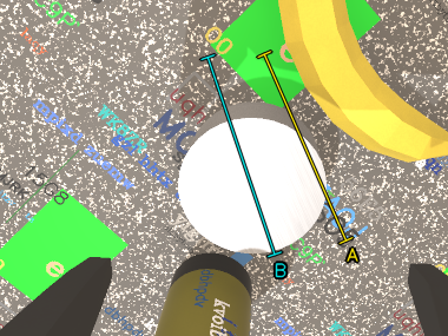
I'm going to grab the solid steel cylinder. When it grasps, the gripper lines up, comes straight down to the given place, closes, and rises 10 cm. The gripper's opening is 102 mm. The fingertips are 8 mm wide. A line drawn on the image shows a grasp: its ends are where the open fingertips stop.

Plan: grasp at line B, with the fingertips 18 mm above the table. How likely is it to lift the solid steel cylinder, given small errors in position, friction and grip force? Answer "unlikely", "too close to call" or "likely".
likely
